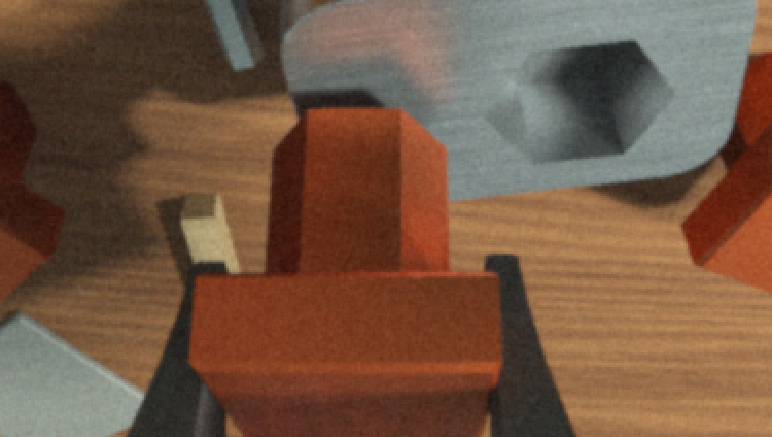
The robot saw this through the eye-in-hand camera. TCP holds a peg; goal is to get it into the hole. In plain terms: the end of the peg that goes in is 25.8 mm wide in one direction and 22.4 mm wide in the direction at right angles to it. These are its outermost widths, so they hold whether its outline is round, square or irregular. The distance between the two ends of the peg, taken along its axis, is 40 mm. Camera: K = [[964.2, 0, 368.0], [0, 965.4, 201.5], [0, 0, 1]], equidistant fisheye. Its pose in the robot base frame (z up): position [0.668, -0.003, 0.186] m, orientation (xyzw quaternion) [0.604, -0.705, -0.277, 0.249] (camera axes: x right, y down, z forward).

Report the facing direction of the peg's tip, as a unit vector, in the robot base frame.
[0.32, -0.08, -0.95]
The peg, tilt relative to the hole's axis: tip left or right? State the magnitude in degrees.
5° right
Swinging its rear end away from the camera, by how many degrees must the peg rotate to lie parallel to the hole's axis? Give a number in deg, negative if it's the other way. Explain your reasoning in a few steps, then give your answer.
If it were straight, the peg would be seen about 51° from end-on
It's seen about 60° from end-on
Its rear end leans 60 - 51 = 9° farther from the camera, so its tip points closer to the camera
Final answer: -9
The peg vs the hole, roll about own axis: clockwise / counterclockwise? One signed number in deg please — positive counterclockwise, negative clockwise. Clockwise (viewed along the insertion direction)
-5
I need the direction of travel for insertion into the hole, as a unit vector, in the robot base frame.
[0.18, 0.00, -0.98]
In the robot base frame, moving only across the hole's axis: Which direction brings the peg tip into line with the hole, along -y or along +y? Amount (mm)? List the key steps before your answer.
Move right ≈ 33.7 mm, along [0.03, -1.00, 0.01]
Move farther from the camera ≈ 1.4 mm, along [-0.98, -0.03, -0.18]
y: 33.7 × -1.0 + 1.4 × -0.03 = -33.7 mm
Final answer: 33.7 mm -y
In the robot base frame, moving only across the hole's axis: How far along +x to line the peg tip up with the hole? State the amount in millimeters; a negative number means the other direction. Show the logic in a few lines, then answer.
Move right ≈ 33.7 mm, along [0.03, -1.00, 0.01]
Move farther from the camera ≈ 1.4 mm, along [-0.98, -0.03, -0.18]
x: 33.7 × 0.03 + 1.4 × -0.98 = -0.4 mm
Final answer: -0.4
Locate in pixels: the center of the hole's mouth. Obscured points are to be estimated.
(581, 106)
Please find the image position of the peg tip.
(359, 149)
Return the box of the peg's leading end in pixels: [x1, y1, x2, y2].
[276, 107, 441, 185]
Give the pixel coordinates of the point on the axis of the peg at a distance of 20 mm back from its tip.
(356, 274)
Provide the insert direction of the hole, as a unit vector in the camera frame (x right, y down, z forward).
[-0.04, -0.81, 0.59]
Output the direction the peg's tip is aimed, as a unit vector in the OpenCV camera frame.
[0.02, -0.89, 0.46]
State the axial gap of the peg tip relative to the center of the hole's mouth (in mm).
3.4
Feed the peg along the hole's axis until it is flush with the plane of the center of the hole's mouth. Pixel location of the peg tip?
(358, 131)
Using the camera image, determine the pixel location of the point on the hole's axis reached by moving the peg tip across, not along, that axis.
(585, 123)
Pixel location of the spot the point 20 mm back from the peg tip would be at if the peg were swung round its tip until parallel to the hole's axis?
(364, 263)
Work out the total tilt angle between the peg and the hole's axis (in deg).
9
